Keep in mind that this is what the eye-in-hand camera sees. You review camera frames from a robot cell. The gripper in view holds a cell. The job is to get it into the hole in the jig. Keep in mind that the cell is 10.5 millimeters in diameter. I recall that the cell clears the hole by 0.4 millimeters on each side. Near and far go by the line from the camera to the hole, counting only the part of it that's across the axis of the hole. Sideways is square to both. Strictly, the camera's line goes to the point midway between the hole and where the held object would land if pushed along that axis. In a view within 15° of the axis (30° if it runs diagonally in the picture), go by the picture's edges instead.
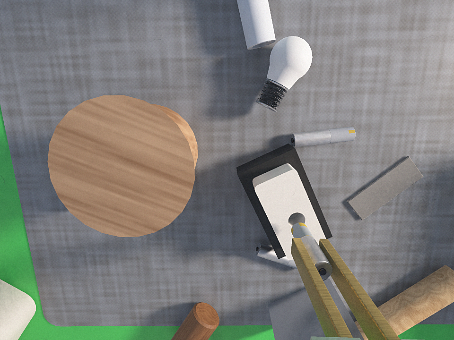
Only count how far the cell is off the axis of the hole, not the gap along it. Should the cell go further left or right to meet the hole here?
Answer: right

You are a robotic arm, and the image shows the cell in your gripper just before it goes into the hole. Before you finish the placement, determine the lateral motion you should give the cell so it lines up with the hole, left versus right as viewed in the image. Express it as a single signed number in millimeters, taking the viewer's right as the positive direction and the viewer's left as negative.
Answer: +1.7 mm

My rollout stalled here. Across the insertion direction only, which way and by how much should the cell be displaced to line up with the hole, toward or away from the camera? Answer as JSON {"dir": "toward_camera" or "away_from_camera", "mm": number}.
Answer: {"dir": "toward_camera", "mm": 2.5}
